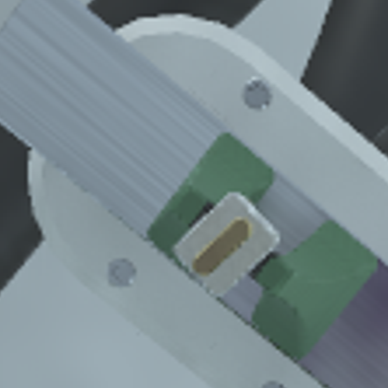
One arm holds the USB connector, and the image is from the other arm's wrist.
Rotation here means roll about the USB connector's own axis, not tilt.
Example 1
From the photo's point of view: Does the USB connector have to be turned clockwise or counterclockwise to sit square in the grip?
Counterclockwise
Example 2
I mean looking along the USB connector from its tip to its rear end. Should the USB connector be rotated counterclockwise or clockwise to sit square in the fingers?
Counterclockwise
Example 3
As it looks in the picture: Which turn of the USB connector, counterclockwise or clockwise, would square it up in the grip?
Counterclockwise
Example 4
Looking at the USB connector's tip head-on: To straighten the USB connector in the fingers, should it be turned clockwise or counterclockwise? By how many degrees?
Counterclockwise, 9°
